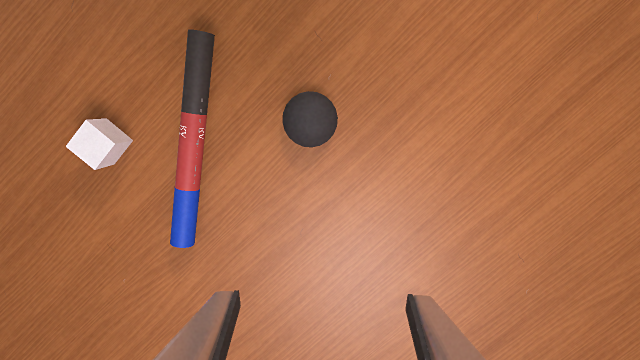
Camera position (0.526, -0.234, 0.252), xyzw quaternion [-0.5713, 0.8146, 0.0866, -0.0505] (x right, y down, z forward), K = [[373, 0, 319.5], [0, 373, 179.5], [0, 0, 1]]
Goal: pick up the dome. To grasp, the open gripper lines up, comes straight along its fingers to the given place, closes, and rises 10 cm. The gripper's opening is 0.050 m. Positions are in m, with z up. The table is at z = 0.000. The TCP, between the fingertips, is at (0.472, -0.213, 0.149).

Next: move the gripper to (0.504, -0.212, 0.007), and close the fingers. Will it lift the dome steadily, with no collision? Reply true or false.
false

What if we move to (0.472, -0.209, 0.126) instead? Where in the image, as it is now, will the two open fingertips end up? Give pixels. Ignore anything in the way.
(243, 268) and (381, 271)

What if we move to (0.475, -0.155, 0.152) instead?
(59, 354) and (221, 358)
